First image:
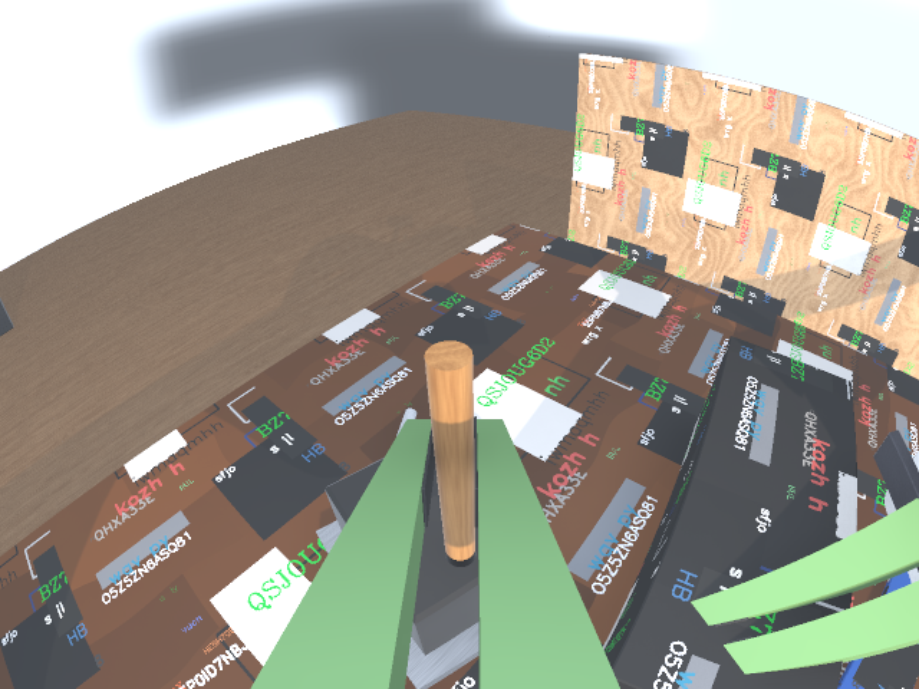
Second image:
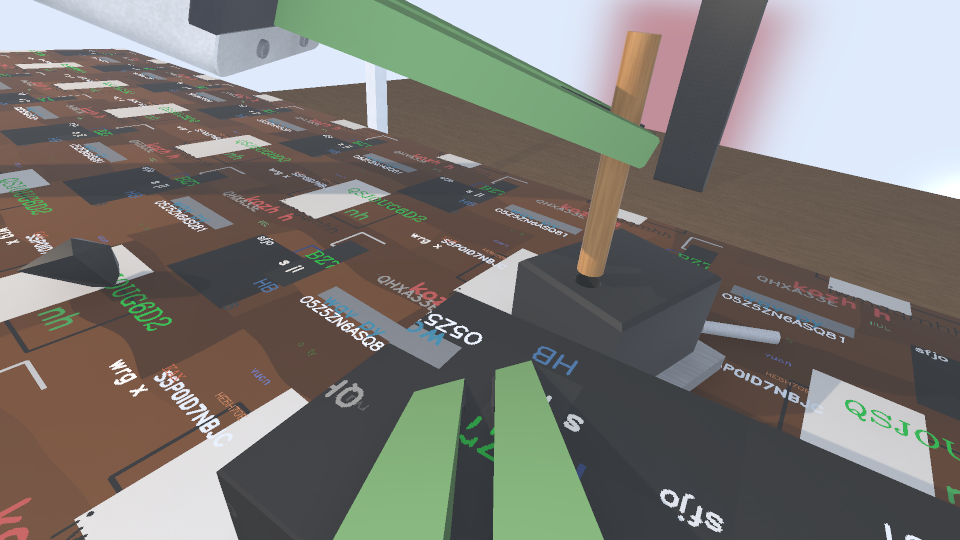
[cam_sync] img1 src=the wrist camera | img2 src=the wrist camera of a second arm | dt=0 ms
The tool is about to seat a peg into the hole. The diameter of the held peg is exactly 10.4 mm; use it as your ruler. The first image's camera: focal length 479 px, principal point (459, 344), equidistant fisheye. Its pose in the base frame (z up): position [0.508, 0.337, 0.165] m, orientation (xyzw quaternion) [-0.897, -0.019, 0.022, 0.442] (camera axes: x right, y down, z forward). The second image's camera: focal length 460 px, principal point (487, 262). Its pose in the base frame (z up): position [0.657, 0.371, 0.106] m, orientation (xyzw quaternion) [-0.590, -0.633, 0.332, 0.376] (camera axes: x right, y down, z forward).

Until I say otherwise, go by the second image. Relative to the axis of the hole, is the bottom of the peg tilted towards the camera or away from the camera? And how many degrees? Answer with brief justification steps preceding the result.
Bottom at (590, 270)
50 mm back along its center line: (619, 144)
If it were straight, that would be at (618, 144)
The difference has a component of 0.3 px away from the camera
At about 0.72 px/mm, that's 0.3 / 0.72 = 0.4 mm
Its back end leans asin(0.4 / 50) = 0° that way
So: 0 degrees
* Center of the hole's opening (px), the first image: (460, 553)
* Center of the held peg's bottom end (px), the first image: (460, 547)
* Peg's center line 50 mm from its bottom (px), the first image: (454, 456)
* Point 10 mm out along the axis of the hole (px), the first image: (460, 540)
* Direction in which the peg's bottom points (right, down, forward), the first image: [0.03, 0.80, 0.61]
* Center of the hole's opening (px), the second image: (587, 280)
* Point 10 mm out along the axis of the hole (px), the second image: (592, 259)
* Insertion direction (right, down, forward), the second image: [-0.08, 0.86, 0.50]
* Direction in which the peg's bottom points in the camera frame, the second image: [-0.09, 0.87, 0.49]
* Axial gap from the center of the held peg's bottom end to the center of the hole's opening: 4.9 mm
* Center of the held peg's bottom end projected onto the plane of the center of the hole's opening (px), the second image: (587, 280)
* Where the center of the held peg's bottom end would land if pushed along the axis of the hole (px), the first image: (460, 553)
